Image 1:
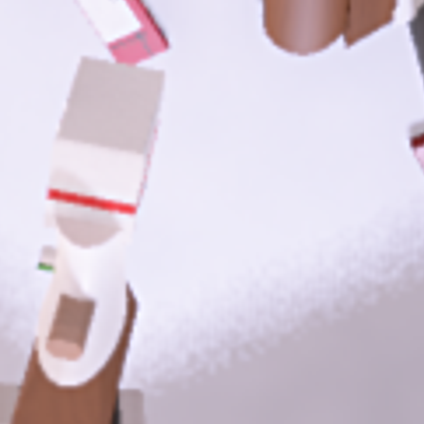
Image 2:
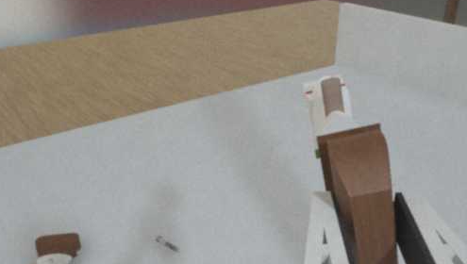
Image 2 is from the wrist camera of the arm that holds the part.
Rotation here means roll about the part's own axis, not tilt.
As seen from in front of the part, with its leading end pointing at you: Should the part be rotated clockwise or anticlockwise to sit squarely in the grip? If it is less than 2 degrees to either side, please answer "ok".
Anticlockwise

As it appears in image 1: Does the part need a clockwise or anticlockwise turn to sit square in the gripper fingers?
Anticlockwise

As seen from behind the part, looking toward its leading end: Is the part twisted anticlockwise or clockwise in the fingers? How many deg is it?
13 degrees anticlockwise

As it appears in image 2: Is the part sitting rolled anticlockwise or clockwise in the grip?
Anticlockwise
